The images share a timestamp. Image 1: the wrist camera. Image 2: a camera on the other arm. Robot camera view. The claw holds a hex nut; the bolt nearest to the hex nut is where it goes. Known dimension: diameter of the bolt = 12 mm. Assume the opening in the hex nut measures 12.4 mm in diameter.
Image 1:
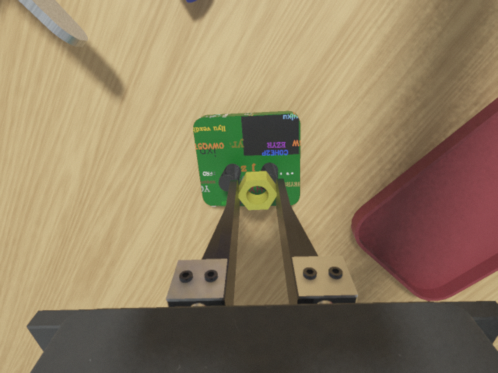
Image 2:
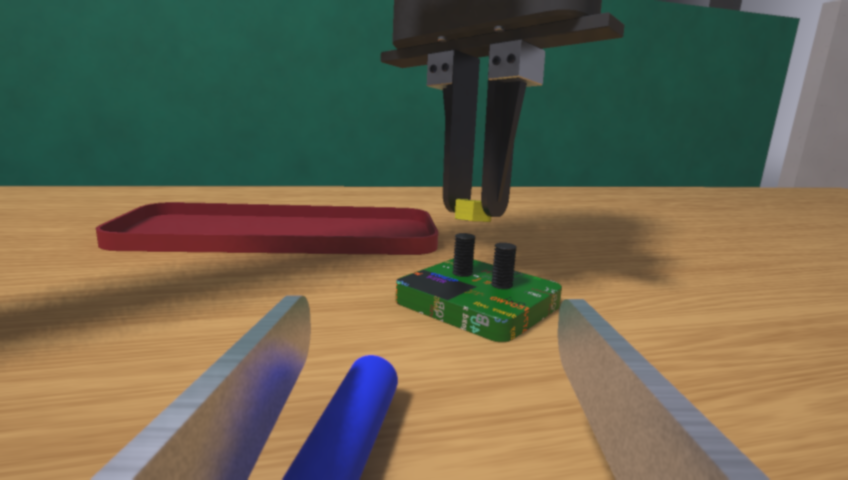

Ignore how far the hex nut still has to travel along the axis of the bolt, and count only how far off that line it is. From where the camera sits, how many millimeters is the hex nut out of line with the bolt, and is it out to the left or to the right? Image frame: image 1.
6.3 mm, to the left
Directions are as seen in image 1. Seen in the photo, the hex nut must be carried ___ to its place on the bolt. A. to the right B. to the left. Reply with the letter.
A
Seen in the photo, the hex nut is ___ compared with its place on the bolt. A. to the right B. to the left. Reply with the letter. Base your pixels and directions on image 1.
B
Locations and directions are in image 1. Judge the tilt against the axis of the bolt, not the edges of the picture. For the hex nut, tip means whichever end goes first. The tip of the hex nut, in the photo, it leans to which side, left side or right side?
left
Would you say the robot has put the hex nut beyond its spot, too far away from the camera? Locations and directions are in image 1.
No
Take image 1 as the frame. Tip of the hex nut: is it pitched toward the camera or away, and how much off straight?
Toward, 6.9°
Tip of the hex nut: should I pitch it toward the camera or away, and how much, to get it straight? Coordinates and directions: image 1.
Away, 6.9°
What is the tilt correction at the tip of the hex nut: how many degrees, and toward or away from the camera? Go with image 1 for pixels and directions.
6.9° away from the camera
